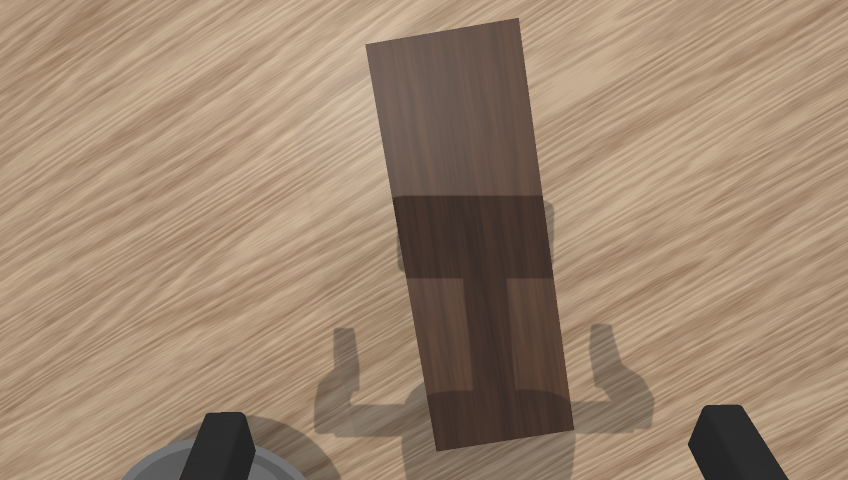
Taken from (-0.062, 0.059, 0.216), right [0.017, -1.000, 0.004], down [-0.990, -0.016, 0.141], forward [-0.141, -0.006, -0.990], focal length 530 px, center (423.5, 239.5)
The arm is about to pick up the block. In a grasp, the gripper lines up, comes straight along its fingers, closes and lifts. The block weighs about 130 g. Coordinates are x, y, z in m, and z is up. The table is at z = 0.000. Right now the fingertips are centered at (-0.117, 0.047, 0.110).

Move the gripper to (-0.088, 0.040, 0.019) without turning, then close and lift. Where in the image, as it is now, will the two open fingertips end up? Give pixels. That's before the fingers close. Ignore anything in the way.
(345, 238) and (595, 234)

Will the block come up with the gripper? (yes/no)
yes
